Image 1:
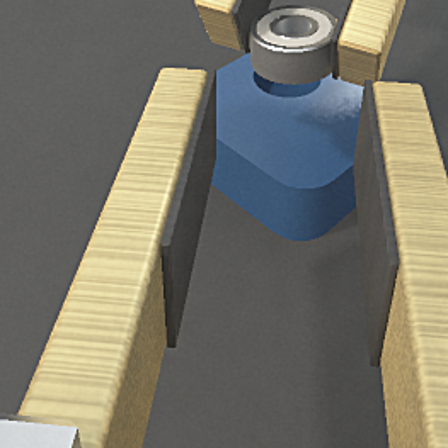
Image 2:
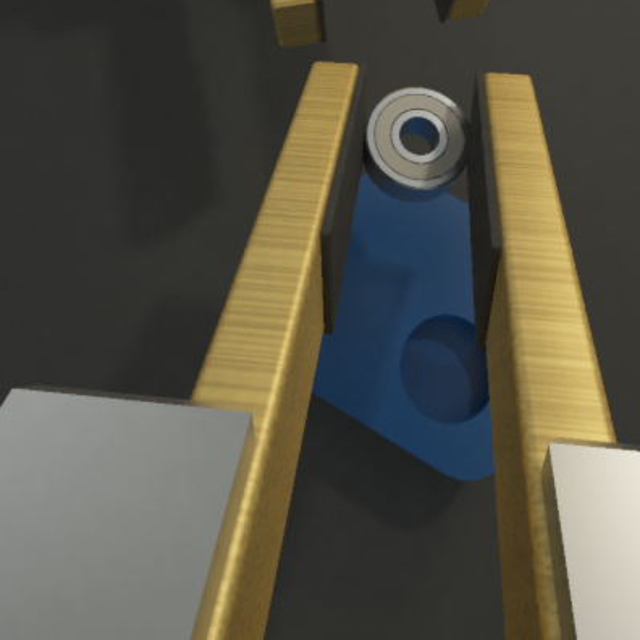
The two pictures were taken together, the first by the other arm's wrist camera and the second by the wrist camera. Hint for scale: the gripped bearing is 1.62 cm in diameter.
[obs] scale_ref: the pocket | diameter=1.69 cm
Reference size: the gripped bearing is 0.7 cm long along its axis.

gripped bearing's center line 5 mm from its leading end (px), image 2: (417, 140)
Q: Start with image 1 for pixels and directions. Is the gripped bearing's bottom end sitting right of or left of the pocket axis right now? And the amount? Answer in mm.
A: right, 1.4 mm
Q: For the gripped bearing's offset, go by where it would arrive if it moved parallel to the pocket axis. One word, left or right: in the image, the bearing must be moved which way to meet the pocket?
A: left
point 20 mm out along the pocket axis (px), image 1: (291, 6)
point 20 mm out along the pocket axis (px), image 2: (466, 361)
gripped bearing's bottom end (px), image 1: (294, 58)
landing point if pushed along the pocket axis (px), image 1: (288, 163)
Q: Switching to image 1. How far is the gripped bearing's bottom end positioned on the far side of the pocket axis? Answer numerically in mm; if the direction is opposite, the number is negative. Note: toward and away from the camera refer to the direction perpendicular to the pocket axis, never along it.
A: -30.3
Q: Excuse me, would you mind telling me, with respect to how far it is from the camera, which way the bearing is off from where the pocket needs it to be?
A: Too near the camera
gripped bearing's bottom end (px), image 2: (412, 151)
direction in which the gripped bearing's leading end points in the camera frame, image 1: [0.05, 0.84, 0.55]
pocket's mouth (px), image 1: (287, 76)
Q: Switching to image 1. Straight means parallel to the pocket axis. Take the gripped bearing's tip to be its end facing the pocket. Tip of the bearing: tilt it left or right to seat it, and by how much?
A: Left by 4°
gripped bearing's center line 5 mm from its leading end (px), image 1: (294, 35)
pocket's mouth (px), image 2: (448, 367)
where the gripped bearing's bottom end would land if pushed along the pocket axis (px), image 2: (401, 198)
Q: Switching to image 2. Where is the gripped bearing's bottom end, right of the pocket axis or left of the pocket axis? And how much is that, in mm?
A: left, 7.8 mm
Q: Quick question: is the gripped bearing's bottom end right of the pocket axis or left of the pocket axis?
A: left
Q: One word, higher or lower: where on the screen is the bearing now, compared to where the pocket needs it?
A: higher
